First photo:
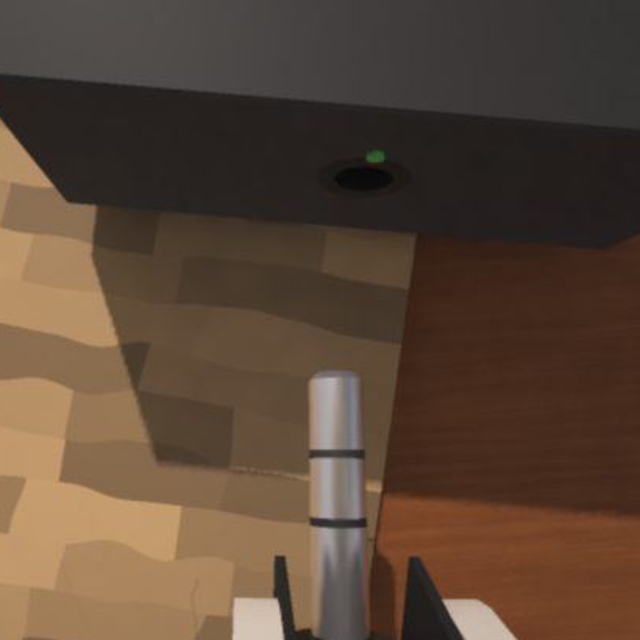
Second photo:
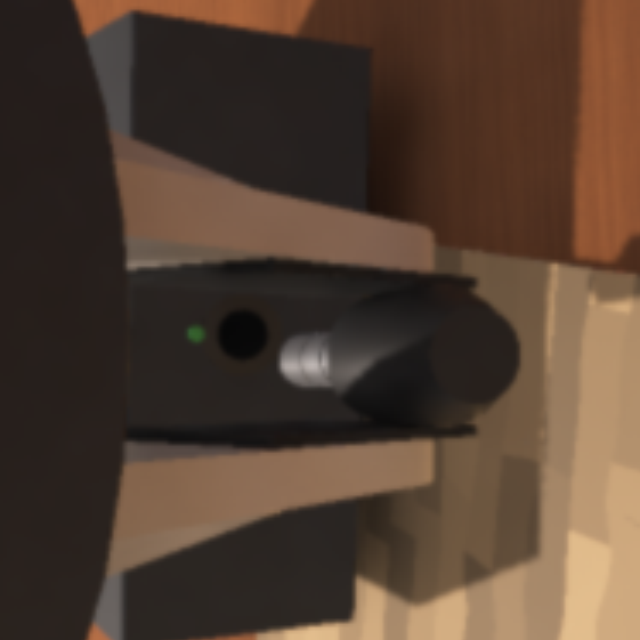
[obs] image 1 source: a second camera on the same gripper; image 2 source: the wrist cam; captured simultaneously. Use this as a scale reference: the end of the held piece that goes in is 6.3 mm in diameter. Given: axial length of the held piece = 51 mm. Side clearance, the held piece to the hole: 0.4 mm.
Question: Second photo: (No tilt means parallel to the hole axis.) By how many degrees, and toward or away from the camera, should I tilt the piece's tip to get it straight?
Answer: 6 degrees, toward the camera.
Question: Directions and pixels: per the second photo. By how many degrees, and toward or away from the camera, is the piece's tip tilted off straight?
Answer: 6 degrees, away from the camera.
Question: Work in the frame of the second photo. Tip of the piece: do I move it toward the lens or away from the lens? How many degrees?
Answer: Toward the lens, 6°
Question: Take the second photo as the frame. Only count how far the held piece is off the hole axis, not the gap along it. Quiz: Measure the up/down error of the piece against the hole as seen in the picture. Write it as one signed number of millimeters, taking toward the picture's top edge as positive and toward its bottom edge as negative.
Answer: -1.8 mm
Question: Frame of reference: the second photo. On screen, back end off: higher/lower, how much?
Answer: Higher, 4°
